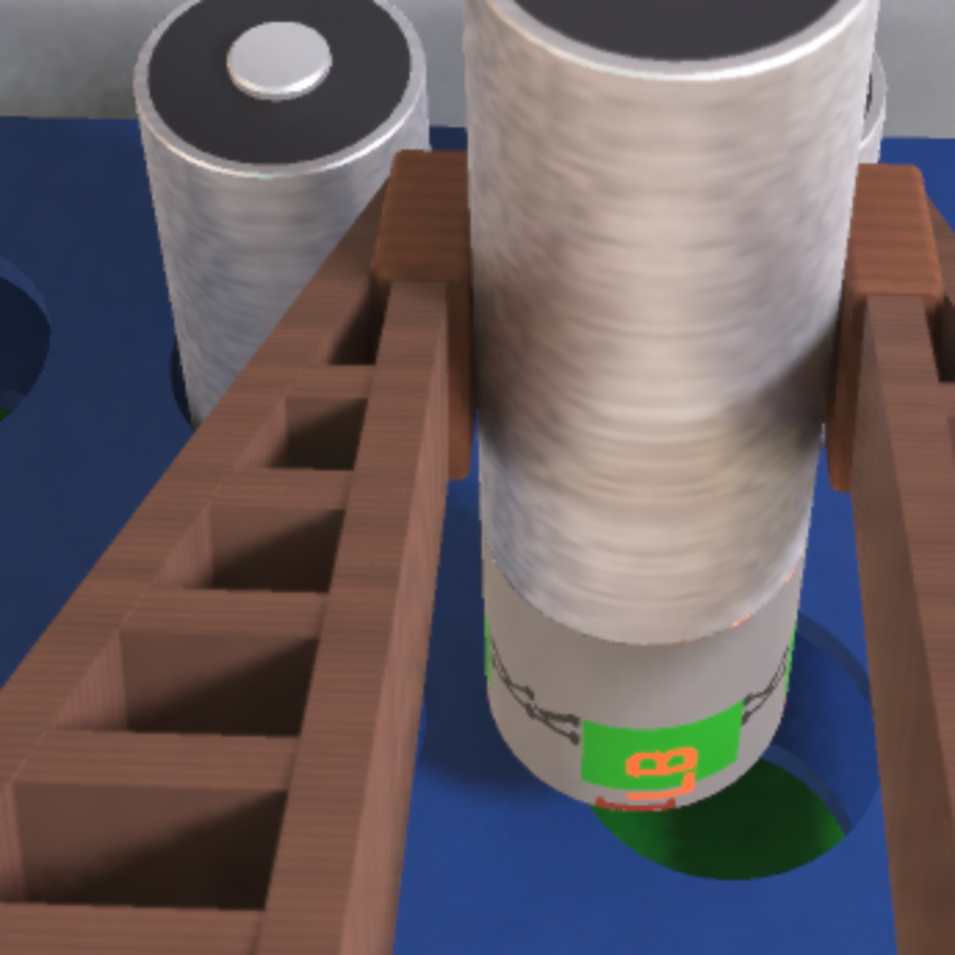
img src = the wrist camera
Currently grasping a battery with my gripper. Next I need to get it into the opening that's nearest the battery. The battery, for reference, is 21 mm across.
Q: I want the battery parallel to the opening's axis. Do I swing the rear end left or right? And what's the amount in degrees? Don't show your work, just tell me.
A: 0 deg

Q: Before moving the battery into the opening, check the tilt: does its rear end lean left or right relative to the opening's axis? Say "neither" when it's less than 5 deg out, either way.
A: neither

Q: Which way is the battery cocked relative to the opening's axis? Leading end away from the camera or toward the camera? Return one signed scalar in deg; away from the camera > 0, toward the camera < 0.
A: 0

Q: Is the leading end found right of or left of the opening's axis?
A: Left

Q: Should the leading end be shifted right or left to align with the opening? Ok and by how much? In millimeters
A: Right, 6.6 mm

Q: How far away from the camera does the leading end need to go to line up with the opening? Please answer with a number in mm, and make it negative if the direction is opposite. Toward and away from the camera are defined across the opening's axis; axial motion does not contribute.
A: 1.0

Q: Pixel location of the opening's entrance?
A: [725, 730]

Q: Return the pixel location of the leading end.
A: [636, 676]

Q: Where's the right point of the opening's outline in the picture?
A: [885, 744]

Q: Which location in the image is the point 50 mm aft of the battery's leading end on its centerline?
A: [659, 196]

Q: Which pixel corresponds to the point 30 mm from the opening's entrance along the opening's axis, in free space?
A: [750, 488]

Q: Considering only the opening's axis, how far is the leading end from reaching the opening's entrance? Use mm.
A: 8.0 mm

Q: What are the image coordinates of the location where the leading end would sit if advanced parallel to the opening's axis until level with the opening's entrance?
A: [633, 735]
